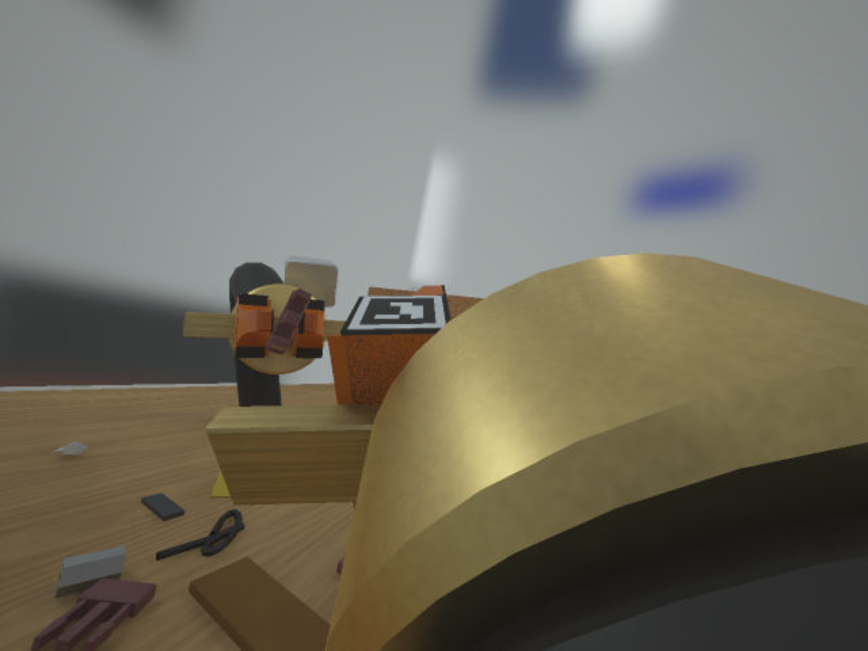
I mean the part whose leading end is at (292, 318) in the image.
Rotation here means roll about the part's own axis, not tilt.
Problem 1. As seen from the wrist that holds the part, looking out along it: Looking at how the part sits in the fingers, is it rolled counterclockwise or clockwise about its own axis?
Counterclockwise
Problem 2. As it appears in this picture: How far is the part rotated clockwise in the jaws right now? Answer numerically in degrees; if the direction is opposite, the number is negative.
20.6
